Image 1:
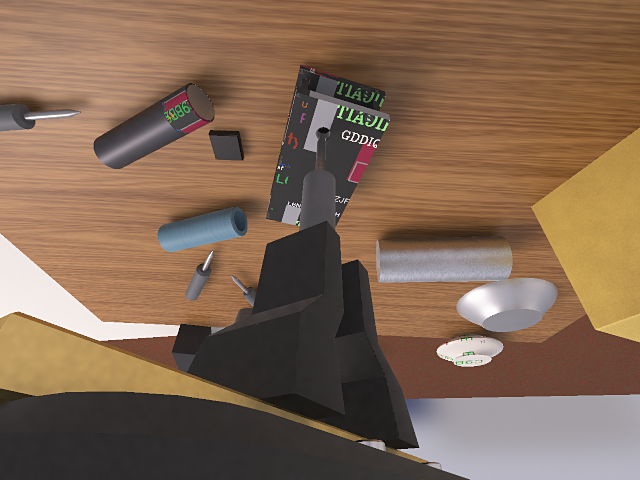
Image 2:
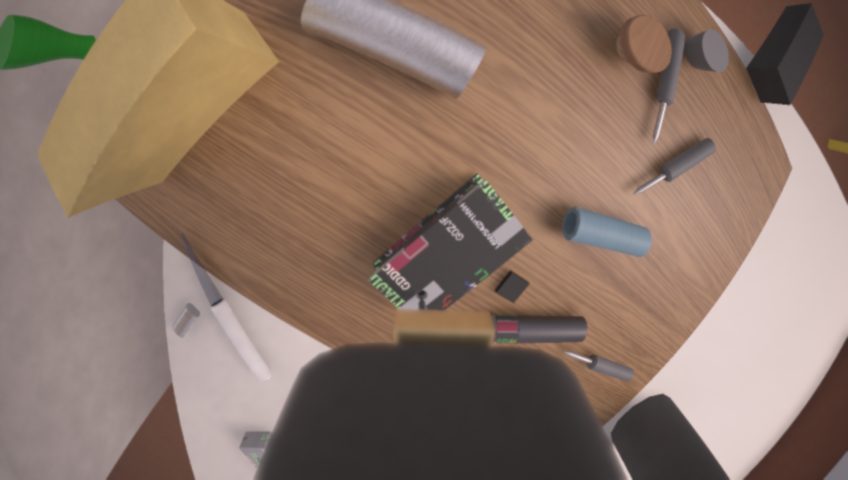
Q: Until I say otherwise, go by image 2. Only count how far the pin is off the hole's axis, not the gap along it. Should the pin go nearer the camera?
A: Yes
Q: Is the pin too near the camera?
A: No
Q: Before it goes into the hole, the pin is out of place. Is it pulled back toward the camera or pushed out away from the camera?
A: Pushed out
